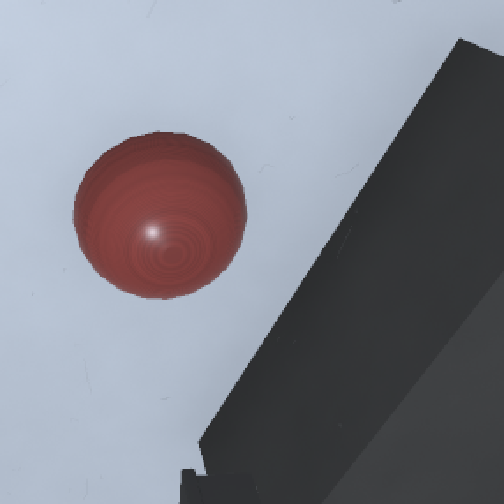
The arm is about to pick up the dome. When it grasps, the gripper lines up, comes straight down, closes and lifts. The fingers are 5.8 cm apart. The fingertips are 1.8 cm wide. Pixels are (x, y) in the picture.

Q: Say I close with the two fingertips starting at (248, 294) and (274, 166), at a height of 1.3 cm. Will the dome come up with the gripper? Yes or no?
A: No
